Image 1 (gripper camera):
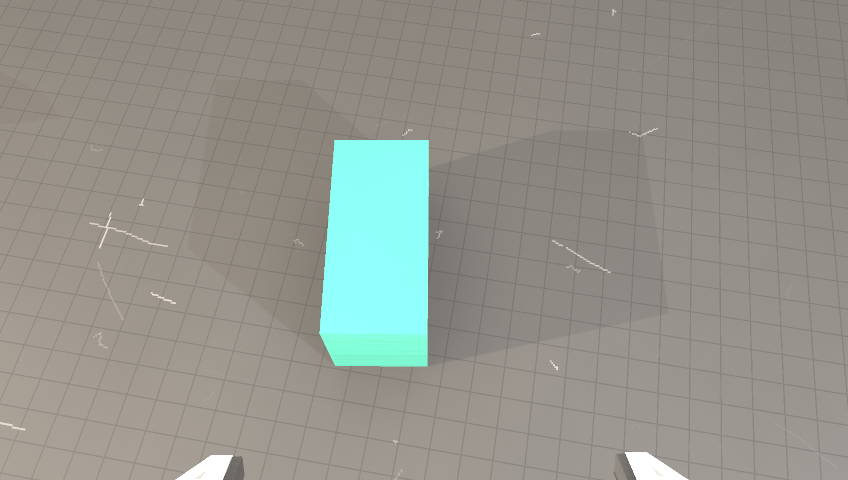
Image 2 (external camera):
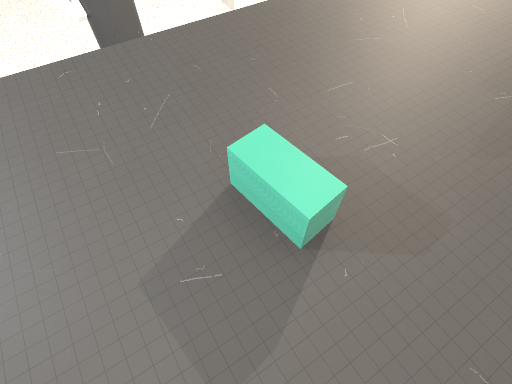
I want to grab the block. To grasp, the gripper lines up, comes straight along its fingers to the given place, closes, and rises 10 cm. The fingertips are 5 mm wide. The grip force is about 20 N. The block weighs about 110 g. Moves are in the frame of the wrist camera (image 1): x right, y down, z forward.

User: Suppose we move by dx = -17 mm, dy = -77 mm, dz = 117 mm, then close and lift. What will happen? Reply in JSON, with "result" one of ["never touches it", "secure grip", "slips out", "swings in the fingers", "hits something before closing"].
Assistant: {"result": "never touches it"}

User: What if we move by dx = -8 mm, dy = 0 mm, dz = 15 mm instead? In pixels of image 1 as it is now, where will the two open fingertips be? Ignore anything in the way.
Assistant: (224, 442) and (557, 440)

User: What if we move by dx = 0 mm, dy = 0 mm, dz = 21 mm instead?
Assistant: (268, 434) and (587, 432)

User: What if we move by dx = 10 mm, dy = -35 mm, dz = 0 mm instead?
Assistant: (294, 288) and (664, 285)
